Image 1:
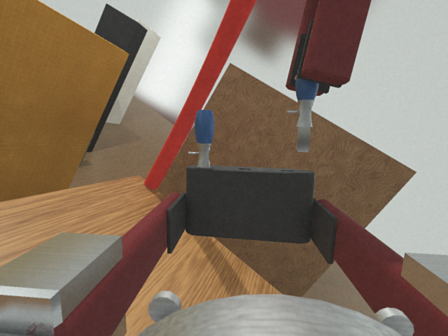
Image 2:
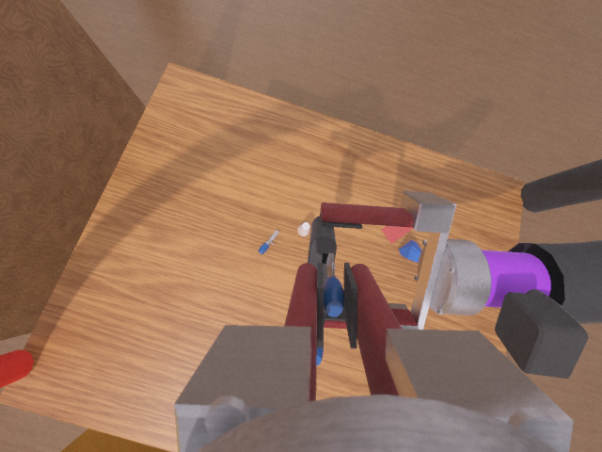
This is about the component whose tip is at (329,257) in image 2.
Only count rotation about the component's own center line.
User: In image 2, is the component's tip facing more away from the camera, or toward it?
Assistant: Away
